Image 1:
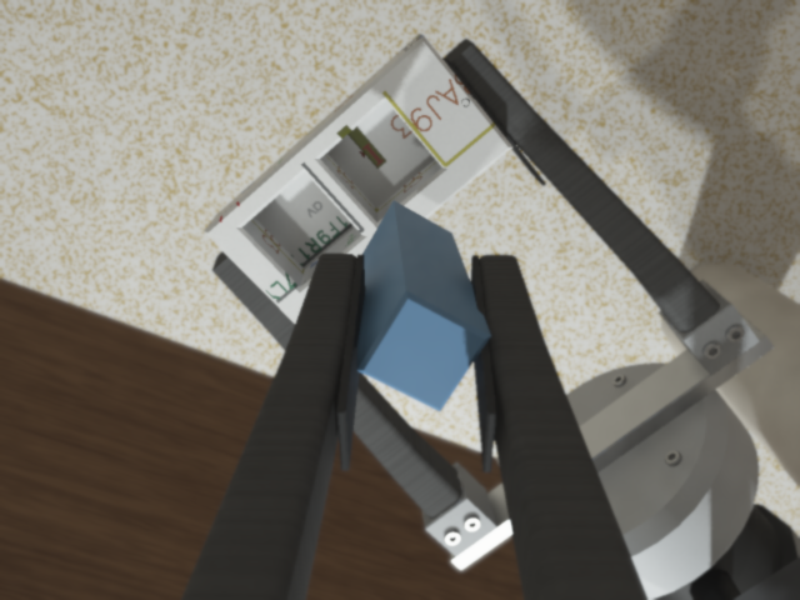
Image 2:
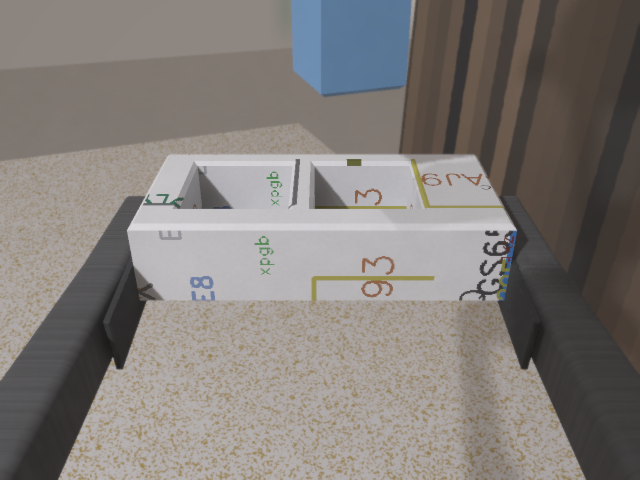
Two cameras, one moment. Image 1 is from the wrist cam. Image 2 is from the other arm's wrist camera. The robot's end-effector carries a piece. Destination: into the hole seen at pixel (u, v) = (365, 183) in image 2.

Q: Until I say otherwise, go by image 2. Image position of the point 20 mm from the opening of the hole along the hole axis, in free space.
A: x=368, y=91

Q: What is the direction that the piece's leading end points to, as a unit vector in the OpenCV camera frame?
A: [0.00, 0.86, 0.50]

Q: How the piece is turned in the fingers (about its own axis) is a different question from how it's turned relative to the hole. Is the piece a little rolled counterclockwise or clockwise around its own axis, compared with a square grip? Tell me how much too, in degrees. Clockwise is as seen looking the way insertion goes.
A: clockwise, 30°

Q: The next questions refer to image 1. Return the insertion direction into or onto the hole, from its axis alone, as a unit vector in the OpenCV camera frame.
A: [-0.04, -0.34, 0.94]

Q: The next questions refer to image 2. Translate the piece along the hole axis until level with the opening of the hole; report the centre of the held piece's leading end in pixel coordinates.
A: x=344, y=212

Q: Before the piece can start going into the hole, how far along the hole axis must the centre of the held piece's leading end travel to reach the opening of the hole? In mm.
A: 26 mm

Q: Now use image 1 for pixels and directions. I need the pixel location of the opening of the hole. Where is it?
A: x=381, y=163

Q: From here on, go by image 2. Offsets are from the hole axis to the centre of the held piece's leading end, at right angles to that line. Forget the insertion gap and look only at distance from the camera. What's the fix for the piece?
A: Move it away from the camera.

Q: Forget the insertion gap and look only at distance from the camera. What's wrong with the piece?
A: Too close to the camera.

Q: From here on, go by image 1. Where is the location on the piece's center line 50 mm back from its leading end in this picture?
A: x=420, y=333

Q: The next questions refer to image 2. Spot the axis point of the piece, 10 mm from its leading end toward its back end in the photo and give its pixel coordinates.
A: x=348, y=21

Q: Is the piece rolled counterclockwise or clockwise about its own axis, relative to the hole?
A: counterclockwise

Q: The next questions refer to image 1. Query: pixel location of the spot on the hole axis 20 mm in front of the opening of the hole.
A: x=383, y=180

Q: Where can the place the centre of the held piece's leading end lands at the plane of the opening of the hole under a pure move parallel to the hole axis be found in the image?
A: x=401, y=214

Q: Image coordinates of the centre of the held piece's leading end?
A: x=405, y=244

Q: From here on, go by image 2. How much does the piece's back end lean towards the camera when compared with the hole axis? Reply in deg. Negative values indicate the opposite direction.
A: 0

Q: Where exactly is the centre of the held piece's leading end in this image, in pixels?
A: x=347, y=81
